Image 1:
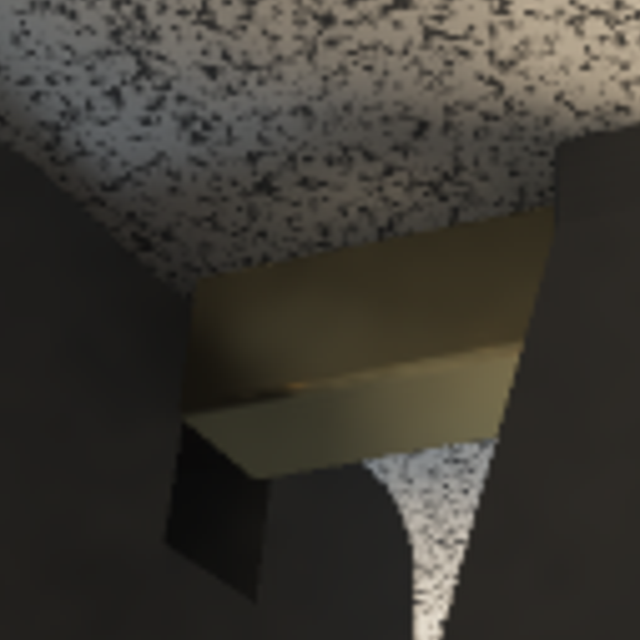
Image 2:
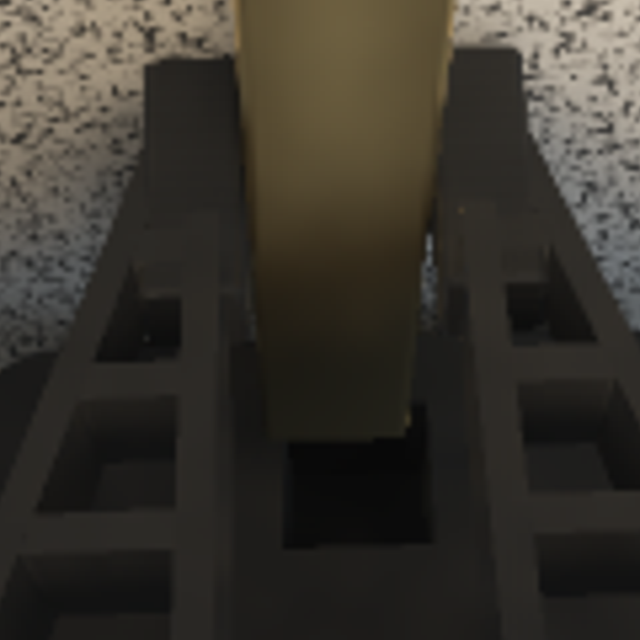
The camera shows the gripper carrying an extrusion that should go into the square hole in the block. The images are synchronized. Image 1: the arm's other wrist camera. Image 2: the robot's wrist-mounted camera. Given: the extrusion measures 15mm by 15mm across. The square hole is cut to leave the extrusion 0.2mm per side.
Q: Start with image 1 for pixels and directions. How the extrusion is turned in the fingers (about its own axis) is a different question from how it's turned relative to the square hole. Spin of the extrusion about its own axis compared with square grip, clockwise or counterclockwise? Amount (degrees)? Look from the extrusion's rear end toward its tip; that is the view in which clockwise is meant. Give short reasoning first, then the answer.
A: Across its tip, its midline runs from (221, 450) to (237, 312)
Square in the fingers, that would run from (221, 450) to (237, 312)
So it's rolled about 0°
Answer: 0°
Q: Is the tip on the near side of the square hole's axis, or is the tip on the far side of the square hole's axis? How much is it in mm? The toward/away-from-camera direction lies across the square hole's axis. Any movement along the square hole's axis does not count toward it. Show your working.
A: Image 1: tip at (229, 379), square hole at (222, 496)
Image 2: tip at (332, 374), square hole at (357, 474)
Let g be the gap along the axis, d the offset away from image 1's camera, and s the offset downward in image 1
s ≈ -10.7 mm
In image 1 it looks 2.2 mm out along the axis: 0.86 g + 0.51 d + 0.02 s = 2.2
In image 2 it looks -2.3 mm across the axis (right is positive): 0.85 d + 0.52 s = -2.3
Solving: g = 0.5 mm, d = 3.8 mm
Answer: far side, 3.8 mm
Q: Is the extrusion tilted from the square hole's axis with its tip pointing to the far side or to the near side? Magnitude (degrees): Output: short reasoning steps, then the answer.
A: If it were straight, the extrusion would be seen about 60° from end-on
It's seen about 62° from end-on
Its rear end leans 62 - 60 = 2° to the far side, so its tip points to the near side
Answer: near side, 2°
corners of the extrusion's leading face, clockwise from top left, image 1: (197, 272), (273, 349), (260, 483), (178, 414)
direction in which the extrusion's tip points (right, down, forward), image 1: [-0.96, 0.18, 0.20]
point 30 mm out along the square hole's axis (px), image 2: (353, 350)
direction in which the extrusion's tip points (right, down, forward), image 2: [0.00, 0.54, 0.84]
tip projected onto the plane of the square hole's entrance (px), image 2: (332, 376)
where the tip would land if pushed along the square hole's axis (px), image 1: (224, 380)
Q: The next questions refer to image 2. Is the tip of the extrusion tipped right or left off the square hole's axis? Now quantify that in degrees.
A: left, 2°
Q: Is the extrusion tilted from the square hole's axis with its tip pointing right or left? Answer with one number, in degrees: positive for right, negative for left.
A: -2
